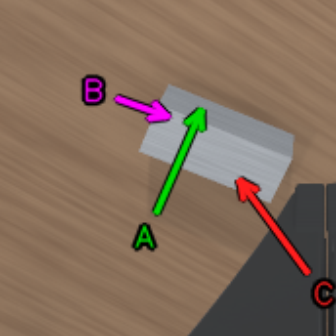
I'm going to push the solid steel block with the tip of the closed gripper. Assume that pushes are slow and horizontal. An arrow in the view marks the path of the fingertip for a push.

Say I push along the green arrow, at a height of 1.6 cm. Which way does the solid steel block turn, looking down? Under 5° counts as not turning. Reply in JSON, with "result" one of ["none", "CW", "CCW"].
{"result": "CW"}

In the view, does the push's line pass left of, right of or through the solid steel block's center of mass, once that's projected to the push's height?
Left of it

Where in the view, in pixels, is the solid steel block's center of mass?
[218, 142]

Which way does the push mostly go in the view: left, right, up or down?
up
